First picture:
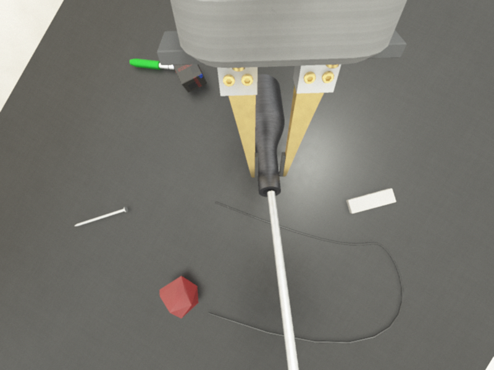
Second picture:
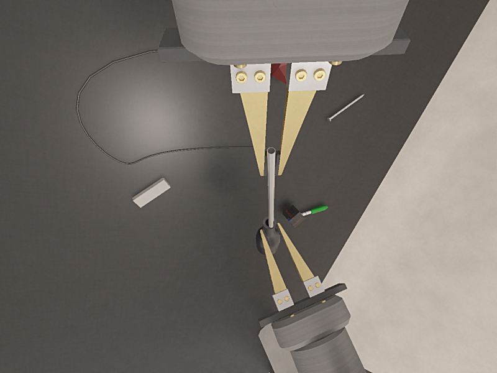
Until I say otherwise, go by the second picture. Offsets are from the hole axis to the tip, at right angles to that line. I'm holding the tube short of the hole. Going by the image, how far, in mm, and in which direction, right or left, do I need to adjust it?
2 mm, left

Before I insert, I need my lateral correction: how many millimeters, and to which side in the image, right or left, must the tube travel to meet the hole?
2 mm, left

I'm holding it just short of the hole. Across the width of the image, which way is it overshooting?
To the right.

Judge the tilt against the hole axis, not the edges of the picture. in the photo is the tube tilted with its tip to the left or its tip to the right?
right

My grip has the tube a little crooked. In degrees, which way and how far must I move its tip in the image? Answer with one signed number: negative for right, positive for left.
2°

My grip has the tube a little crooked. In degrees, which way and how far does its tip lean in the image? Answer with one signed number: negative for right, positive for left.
-2°

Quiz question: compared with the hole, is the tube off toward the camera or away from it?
Toward it
